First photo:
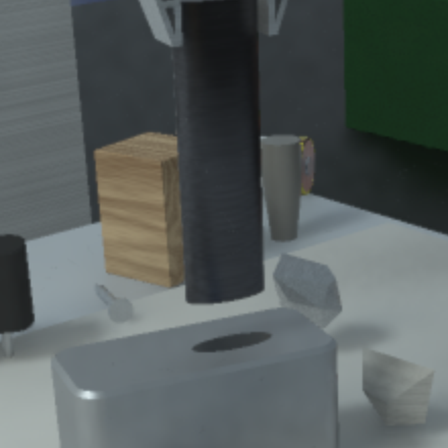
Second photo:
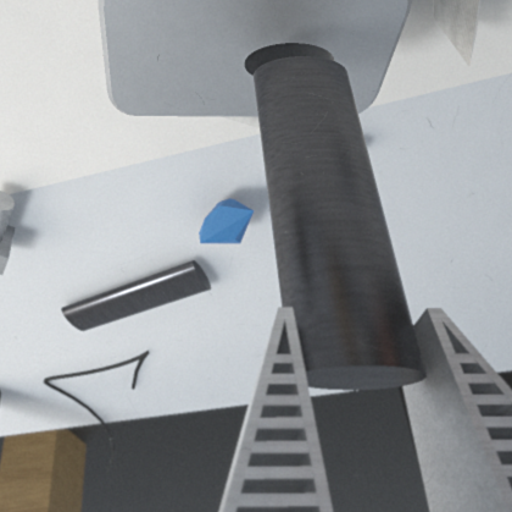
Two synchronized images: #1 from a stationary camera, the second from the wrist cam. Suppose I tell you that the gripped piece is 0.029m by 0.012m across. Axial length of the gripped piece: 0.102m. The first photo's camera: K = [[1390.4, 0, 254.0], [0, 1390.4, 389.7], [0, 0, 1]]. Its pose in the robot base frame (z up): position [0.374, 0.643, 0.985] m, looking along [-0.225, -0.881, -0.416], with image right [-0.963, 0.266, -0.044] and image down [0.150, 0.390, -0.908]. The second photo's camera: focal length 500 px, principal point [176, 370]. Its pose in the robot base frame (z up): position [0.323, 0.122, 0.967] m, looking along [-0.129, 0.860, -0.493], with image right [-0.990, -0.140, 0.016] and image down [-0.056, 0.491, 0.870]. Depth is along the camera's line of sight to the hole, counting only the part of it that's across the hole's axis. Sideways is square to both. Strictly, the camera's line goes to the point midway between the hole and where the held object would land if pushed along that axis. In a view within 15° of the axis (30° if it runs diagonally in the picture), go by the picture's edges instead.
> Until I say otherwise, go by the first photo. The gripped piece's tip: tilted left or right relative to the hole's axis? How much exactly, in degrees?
1° left
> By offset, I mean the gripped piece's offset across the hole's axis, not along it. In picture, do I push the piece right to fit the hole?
Yes
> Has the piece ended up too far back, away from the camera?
Yes
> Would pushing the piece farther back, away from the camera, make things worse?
Yes
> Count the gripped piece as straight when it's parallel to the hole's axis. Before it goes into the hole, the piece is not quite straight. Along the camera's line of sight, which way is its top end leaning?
Toward the camera
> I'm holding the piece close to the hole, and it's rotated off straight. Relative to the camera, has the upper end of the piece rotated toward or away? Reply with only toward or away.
toward
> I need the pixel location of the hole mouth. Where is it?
[232, 342]
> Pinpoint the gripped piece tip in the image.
[225, 294]
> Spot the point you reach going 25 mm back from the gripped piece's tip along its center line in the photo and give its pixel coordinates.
[222, 227]
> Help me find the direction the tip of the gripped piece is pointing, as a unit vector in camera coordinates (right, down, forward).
[0.03, 0.89, 0.46]
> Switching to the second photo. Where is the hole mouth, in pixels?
[289, 63]
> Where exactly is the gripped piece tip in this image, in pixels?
[300, 76]
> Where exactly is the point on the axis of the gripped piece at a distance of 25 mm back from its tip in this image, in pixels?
[311, 132]
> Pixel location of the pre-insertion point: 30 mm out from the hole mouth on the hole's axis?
[302, 120]
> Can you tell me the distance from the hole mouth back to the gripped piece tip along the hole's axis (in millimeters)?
16
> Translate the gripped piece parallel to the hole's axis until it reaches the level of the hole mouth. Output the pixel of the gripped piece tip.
[293, 47]
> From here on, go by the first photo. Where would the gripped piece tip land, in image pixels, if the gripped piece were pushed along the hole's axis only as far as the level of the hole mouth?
[228, 337]
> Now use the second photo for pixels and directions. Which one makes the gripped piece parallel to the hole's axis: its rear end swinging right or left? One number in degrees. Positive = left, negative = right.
-1
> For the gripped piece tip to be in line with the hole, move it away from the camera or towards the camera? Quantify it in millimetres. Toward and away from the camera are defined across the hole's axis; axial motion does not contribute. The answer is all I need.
4 mm away
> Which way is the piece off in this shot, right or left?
It's off to the right.
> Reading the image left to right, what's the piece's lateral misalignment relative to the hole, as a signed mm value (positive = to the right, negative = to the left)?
+2 mm
